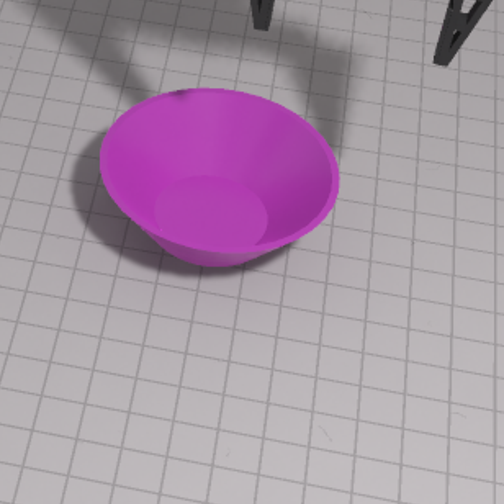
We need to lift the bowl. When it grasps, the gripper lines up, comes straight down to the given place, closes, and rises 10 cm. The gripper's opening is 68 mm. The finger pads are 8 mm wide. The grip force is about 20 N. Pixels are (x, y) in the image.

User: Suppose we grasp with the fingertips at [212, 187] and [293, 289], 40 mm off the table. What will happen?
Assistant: The fingers miss it, and close on air.
